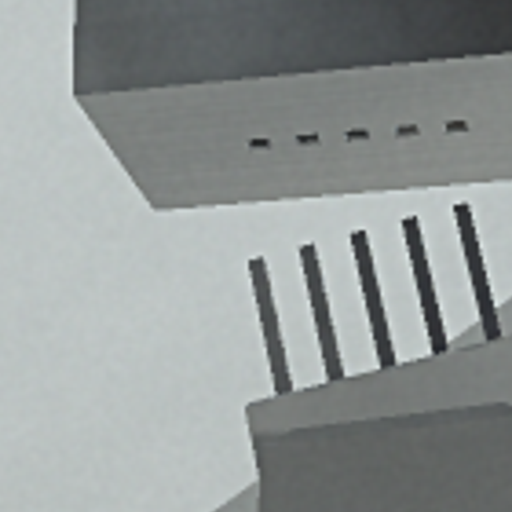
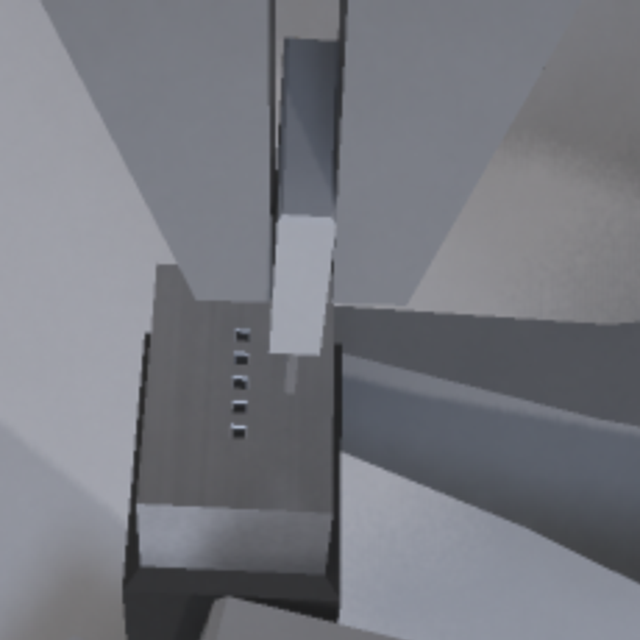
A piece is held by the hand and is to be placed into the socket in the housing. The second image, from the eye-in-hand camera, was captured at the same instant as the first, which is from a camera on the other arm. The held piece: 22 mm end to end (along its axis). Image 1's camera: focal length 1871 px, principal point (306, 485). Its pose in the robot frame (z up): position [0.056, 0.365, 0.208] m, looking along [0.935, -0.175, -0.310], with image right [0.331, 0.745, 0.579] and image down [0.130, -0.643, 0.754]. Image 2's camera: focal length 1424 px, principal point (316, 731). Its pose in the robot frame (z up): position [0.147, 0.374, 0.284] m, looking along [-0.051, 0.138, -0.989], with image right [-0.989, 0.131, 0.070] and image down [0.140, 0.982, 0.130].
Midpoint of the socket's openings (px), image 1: (355, 135)
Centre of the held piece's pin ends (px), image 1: (358, 234)
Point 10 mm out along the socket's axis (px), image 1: (360, 323)
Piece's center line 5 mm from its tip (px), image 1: (380, 330)
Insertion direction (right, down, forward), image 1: [-0.02, -0.97, 0.23]
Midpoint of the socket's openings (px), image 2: (240, 382)
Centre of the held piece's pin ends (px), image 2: (291, 330)
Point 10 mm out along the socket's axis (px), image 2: (243, 290)
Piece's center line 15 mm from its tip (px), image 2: (302, 203)
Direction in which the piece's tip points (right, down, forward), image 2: [-0.07, 0.29, 0.95]
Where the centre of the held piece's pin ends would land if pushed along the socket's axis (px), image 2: (287, 390)
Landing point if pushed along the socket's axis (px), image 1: (355, 103)
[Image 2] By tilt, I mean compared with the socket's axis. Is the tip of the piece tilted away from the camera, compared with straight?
Yes
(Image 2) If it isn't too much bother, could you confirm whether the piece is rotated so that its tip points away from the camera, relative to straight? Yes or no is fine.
Yes
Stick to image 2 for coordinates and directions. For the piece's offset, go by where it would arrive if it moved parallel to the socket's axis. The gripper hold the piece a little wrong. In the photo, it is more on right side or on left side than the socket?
Right side
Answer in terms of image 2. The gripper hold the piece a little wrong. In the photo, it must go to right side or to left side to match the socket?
Left side
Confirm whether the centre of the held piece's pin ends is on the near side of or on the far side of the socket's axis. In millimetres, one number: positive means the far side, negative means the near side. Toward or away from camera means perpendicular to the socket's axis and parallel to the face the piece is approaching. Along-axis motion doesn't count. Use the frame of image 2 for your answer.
-1
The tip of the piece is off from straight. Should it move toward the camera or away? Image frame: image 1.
toward
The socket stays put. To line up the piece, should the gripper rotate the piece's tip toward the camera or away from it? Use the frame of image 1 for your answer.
Rotate the tip 2° toward the camera.
